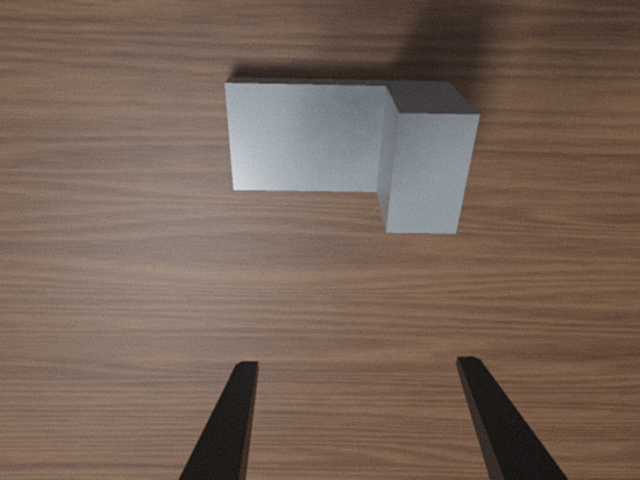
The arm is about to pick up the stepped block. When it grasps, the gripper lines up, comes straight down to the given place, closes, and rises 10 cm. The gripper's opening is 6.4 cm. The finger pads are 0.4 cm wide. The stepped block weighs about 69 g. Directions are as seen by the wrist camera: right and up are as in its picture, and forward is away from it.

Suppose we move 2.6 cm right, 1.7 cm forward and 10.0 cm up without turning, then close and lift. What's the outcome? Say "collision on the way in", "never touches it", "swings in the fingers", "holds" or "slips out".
never touches it

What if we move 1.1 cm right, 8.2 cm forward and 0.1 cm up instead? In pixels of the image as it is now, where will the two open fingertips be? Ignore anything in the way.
(302, 319) and (431, 316)

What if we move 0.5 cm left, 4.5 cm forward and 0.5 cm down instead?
(260, 348) and (413, 345)

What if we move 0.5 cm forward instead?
(260, 360) and (452, 356)

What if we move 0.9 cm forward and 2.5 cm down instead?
(261, 431) and (448, 427)

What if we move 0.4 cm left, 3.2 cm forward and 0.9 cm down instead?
(258, 364) and (422, 361)

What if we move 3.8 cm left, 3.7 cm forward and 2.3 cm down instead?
(174, 397) and (334, 393)

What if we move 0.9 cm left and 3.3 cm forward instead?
(247, 342) and (409, 338)

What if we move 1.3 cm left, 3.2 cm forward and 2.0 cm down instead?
(236, 393) and (400, 390)
